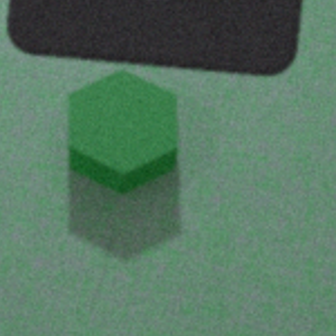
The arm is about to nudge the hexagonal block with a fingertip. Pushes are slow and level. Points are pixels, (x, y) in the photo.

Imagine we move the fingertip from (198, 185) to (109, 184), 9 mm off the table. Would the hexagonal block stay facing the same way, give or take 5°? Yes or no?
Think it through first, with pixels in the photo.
In the photo, it goes mostly left.
The center of mass is at (122, 131).
The push's line passes below the center of mass.
Pushing left, below the center of mass, turns it clockwise.
Answer: No
